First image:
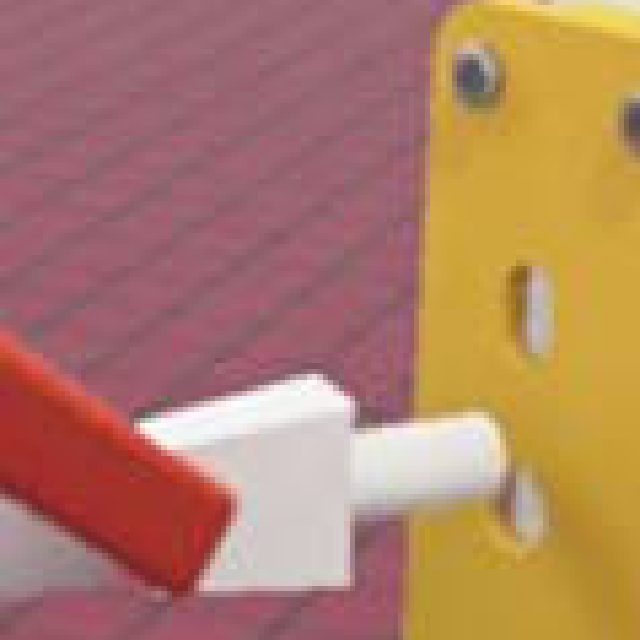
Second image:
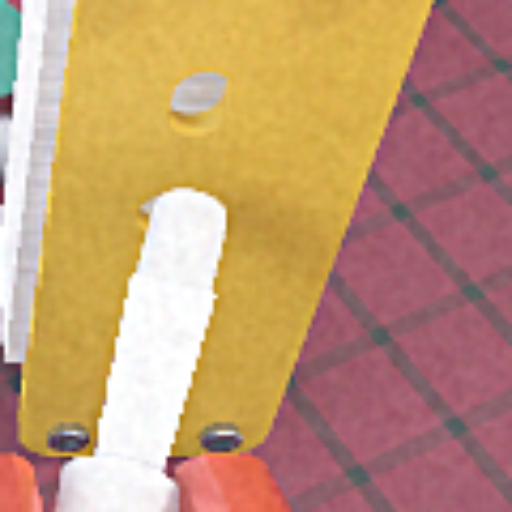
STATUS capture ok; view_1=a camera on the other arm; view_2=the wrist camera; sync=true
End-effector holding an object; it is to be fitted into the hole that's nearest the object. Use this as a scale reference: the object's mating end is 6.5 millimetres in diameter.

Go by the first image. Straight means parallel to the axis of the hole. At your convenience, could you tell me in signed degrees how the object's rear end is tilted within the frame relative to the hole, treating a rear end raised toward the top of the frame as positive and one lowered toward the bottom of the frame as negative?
+7°

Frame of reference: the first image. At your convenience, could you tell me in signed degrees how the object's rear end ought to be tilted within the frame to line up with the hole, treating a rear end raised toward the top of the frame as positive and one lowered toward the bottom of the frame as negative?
-7°

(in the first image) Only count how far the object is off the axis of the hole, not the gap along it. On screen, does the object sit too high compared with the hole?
Yes

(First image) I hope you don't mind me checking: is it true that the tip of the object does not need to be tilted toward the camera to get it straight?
Yes

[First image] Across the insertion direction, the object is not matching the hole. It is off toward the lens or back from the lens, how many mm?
Toward the lens, 3 mm.

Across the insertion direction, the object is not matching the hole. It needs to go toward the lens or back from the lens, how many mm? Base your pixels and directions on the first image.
Back from the lens, 3 mm.
